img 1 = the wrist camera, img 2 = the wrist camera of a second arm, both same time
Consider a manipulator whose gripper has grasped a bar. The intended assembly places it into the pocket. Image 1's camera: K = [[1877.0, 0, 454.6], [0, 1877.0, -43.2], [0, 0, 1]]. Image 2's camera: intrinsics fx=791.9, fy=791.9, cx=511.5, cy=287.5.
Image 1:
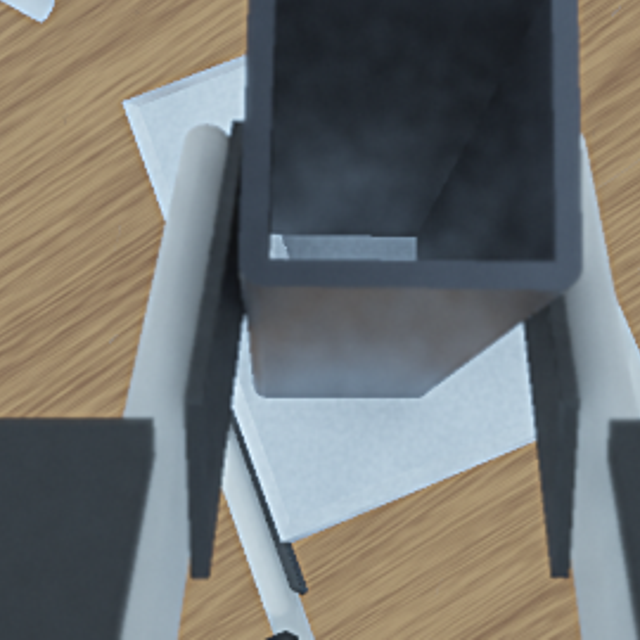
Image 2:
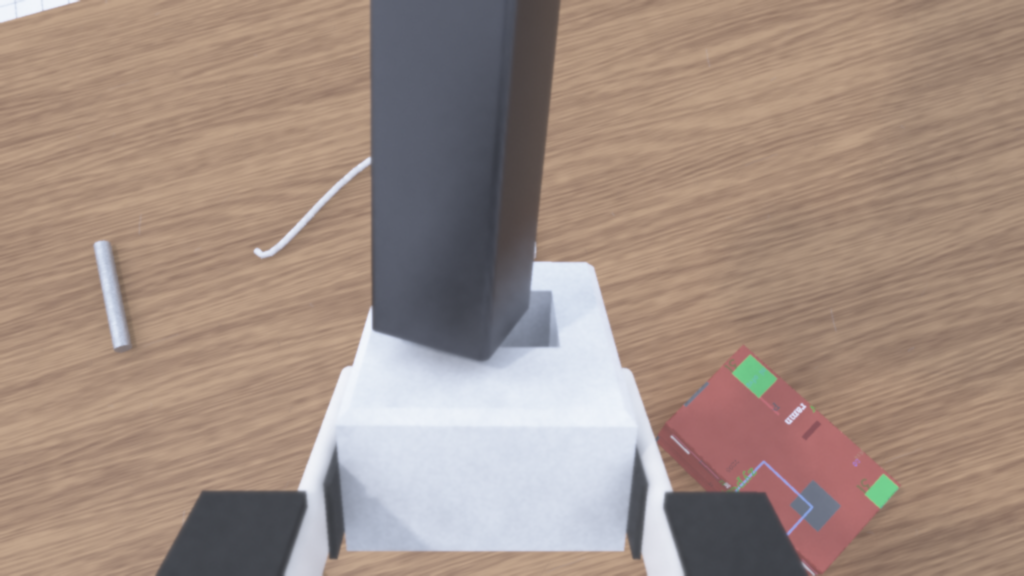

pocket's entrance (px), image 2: (495, 316)
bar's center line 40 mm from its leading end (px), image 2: (466, 68)
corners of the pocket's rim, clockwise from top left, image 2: (438, 289), (551, 290), (560, 347), (430, 346)
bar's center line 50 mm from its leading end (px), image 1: (363, 251)
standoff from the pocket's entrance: 4.6 mm

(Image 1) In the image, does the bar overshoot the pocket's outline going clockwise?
Yes.

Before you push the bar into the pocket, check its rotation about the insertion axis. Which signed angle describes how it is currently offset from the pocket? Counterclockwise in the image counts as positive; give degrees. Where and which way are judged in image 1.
-22°

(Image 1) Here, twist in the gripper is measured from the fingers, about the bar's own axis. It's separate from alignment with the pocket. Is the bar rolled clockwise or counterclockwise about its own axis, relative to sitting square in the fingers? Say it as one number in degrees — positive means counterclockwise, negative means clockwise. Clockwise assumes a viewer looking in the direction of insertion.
0
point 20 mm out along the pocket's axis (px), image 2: (497, 209)
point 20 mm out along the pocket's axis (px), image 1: (369, 192)
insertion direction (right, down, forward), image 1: [-0.03, 0.30, 0.95]

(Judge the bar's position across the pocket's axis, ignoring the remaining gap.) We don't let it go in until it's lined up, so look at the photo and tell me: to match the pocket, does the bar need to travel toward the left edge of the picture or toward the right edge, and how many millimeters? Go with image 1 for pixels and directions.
Toward the right edge, 3.2 mm
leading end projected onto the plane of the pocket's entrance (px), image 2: (453, 341)
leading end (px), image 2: (453, 316)

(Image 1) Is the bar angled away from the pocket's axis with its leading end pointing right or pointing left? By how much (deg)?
left, 4°

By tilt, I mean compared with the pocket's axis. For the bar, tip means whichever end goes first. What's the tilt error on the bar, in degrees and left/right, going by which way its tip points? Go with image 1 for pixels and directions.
4° left

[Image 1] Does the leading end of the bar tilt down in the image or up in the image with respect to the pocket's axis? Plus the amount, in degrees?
up, 1°

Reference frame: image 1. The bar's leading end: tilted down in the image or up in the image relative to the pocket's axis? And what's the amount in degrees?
up, 1°

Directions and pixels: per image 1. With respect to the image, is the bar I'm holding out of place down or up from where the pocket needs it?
down
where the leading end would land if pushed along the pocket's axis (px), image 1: (343, 313)
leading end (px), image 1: (342, 309)
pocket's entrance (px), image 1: (372, 223)

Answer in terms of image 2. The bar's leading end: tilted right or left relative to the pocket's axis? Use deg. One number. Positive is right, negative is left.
-3
